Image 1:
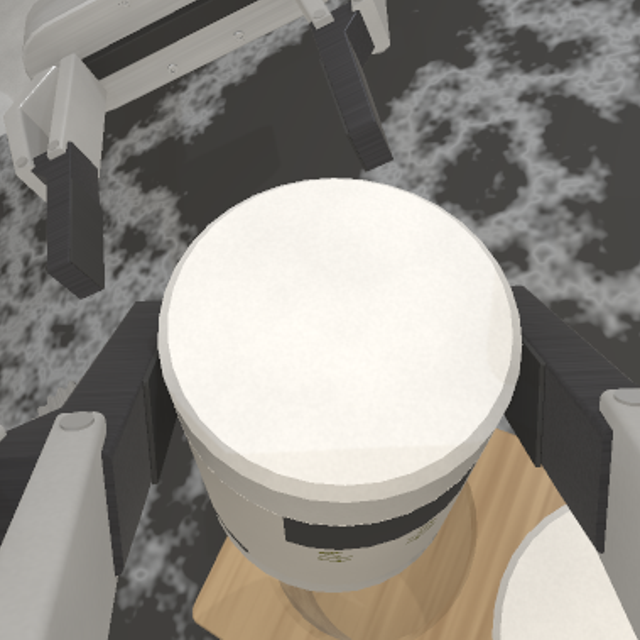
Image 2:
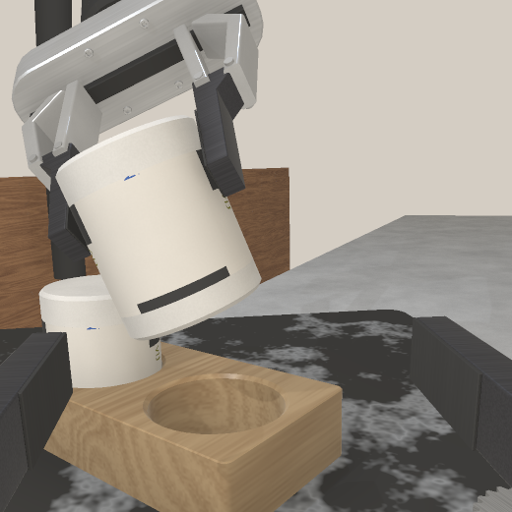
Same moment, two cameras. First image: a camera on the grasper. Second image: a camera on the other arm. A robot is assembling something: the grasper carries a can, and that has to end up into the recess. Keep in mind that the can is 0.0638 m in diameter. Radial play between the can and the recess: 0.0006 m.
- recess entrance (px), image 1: [363, 522]
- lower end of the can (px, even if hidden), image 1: [329, 460]
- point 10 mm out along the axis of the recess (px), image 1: [353, 515]
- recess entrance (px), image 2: [216, 399]
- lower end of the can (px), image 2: [197, 309]
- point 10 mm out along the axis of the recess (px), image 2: [215, 379]
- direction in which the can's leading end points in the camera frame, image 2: [0.39, 0.91, 0.14]
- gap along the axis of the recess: 45.4 mm
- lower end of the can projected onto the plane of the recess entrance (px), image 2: [201, 404]
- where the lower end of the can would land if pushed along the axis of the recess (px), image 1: [380, 500]

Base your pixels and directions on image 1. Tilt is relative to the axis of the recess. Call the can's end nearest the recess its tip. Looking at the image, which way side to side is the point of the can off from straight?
Left

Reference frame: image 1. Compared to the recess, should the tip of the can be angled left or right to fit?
Right.

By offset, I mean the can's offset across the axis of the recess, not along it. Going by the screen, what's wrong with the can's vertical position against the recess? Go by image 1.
It's high

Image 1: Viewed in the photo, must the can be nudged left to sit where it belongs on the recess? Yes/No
Yes

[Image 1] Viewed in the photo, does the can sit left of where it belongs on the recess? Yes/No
No

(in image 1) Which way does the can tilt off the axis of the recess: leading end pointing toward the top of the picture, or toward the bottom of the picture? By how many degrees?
2 degrees down

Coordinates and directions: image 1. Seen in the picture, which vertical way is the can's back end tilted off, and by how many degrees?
Up, 2°

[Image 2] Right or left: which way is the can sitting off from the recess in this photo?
left
